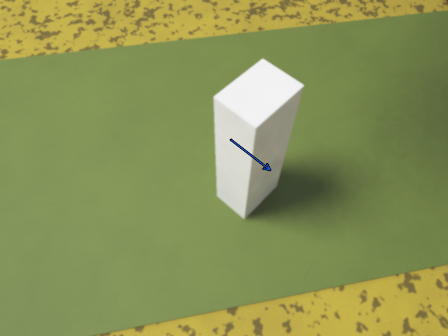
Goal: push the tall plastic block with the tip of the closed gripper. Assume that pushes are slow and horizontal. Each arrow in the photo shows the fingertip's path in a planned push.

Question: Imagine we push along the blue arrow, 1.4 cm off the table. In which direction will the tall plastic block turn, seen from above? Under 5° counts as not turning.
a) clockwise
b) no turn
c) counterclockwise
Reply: a
